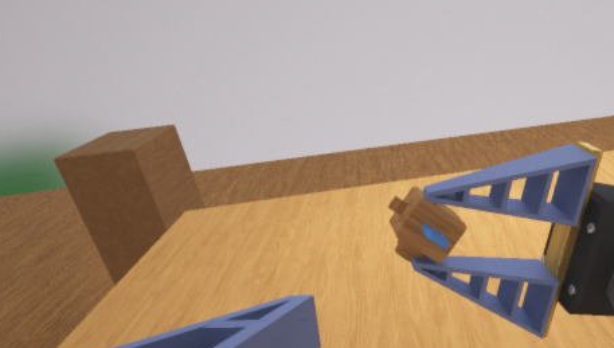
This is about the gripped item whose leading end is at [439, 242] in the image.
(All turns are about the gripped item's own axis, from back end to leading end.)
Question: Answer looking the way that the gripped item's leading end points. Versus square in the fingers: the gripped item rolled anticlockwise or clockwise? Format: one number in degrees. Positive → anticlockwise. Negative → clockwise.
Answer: 25.9
